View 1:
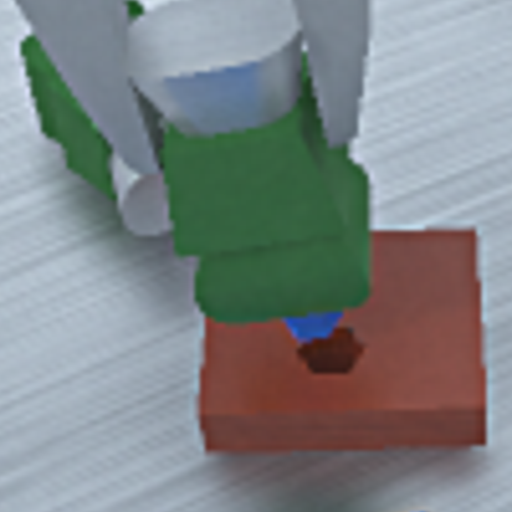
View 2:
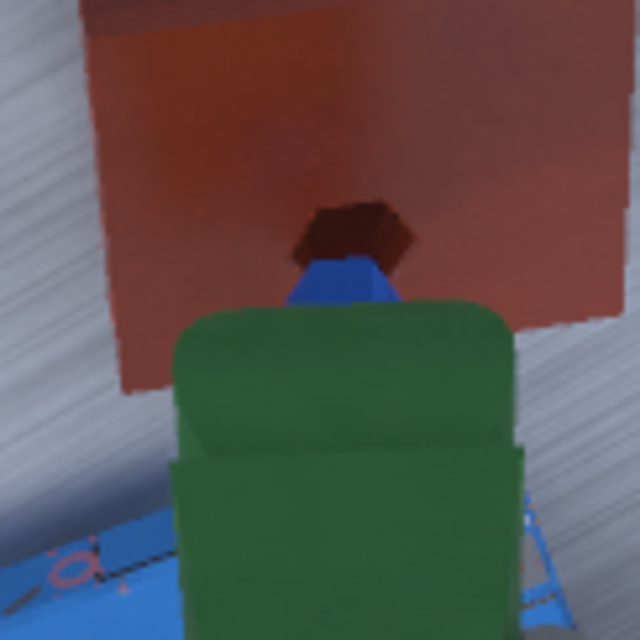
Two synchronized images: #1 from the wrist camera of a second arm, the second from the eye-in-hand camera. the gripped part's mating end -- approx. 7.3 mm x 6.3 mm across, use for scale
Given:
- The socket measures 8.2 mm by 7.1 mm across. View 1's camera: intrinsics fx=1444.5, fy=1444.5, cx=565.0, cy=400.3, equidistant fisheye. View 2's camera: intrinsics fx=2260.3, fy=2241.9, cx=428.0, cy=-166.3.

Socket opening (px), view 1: (330, 348)
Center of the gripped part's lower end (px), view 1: (314, 319)
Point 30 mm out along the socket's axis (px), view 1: (312, 170)
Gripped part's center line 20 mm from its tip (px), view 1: (270, 202)
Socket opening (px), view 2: (353, 250)
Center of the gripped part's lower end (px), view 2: (342, 296)
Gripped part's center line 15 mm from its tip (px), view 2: (348, 470)
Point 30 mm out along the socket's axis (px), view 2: (461, 607)
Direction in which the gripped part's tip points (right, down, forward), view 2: [-0.05, -0.48, 0.87]
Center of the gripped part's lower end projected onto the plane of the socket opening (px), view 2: (328, 247)
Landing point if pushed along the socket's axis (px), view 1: (317, 345)

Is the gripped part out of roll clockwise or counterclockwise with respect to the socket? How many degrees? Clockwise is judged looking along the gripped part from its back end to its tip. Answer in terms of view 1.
0°

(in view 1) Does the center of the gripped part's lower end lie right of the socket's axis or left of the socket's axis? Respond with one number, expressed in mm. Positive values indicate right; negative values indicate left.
-1.5
